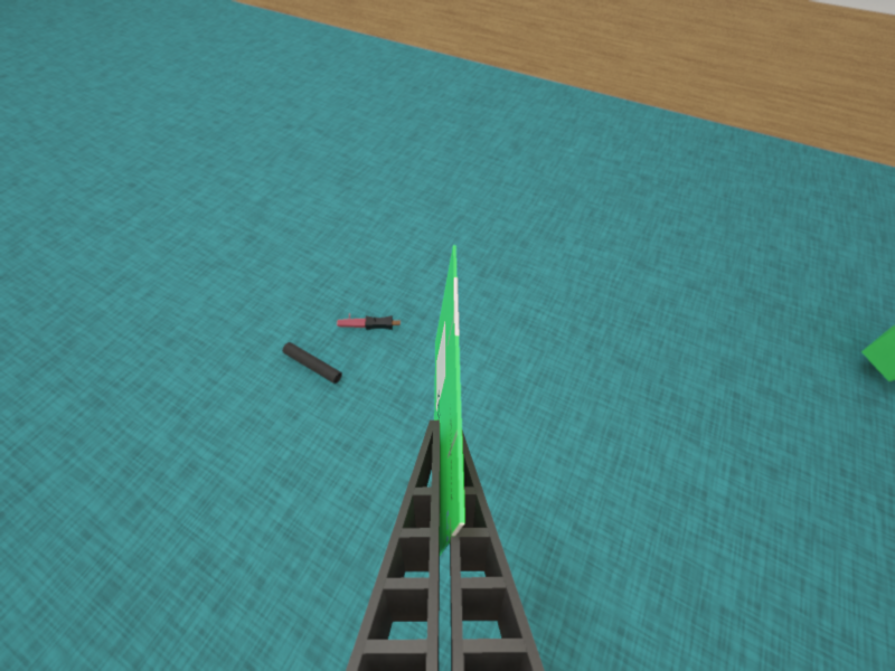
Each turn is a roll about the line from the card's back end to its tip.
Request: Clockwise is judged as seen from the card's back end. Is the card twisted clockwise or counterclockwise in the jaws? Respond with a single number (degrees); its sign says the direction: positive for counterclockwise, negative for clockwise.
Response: -7.4
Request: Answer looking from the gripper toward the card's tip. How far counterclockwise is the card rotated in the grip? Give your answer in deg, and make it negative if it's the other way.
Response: -7.4
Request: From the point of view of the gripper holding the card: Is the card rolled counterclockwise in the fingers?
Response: No
